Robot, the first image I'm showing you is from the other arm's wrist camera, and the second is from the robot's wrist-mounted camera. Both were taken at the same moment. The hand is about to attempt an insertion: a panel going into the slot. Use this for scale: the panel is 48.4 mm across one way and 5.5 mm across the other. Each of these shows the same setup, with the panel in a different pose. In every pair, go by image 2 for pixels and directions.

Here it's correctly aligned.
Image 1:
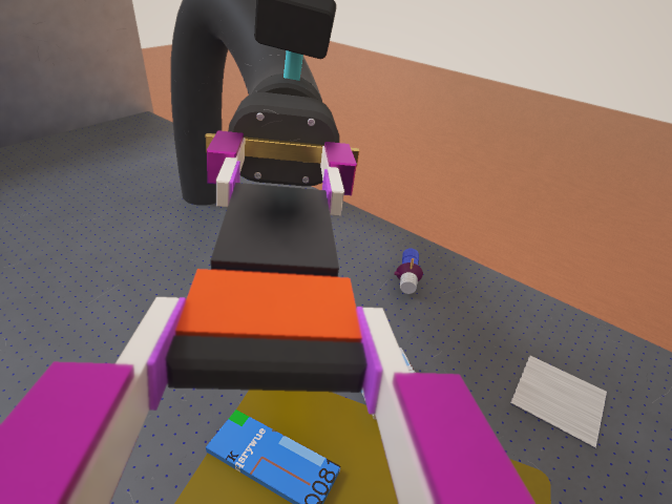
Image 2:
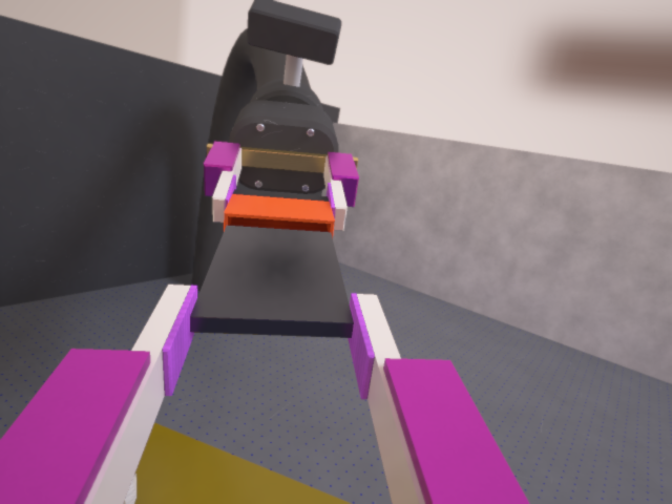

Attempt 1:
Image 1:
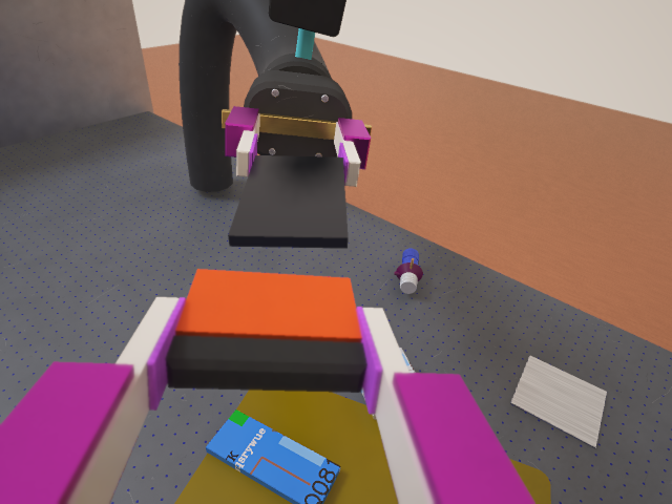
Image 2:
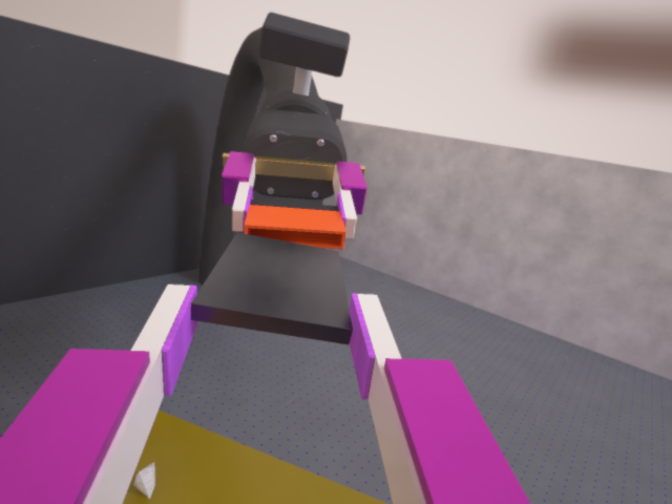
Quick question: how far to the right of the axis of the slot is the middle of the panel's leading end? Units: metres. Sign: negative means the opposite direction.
-0.0040
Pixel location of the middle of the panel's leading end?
(287, 247)
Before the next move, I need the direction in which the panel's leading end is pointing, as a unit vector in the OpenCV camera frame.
[-0.05, -0.30, 0.95]
